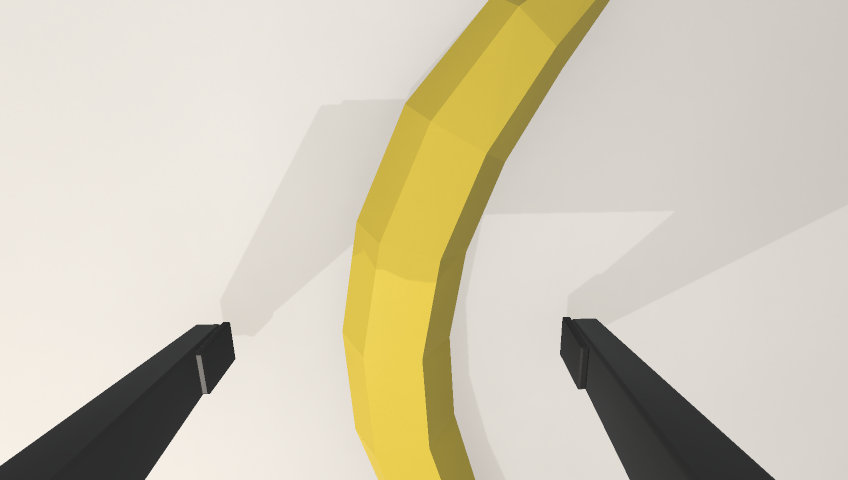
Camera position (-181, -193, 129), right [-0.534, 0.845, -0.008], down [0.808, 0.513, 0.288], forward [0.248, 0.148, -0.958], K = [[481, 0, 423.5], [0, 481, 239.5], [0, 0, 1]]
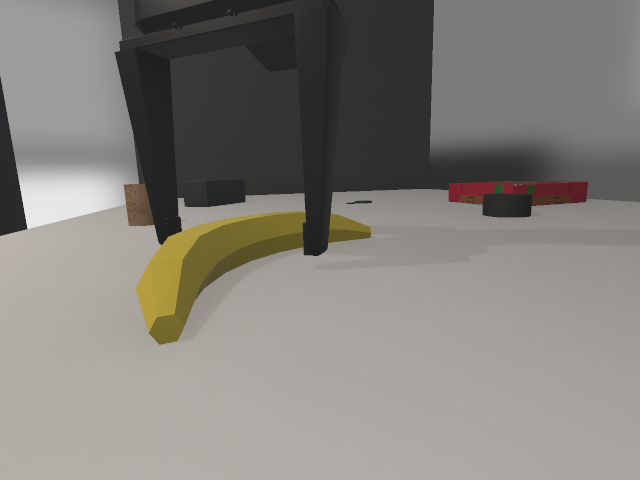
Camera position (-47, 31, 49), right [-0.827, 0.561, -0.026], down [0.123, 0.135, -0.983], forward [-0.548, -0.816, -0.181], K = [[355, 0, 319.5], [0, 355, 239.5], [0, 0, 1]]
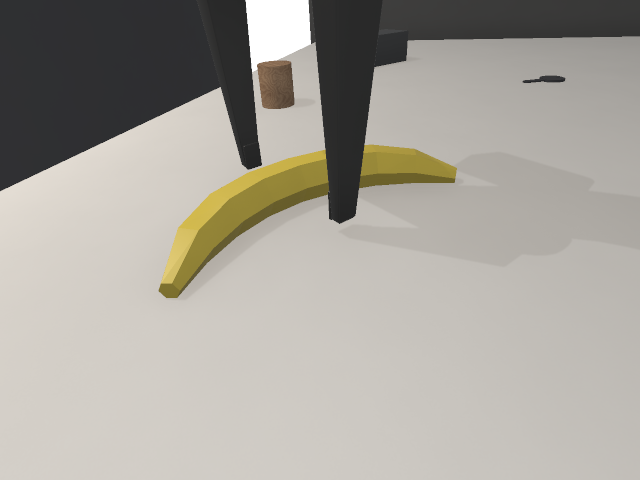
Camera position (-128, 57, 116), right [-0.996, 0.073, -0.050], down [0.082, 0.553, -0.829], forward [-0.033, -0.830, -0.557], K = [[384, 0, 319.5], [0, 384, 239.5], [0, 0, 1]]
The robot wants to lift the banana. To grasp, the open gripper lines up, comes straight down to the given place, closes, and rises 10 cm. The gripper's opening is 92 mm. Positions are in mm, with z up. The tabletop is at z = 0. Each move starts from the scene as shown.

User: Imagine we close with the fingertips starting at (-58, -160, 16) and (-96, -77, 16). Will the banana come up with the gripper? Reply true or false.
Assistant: false

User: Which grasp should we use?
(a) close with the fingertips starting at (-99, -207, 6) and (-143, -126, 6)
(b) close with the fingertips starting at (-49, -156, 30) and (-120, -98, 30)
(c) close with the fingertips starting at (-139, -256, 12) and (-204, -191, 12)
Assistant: (a)

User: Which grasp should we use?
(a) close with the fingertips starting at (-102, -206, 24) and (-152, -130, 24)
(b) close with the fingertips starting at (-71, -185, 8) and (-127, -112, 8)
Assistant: (b)
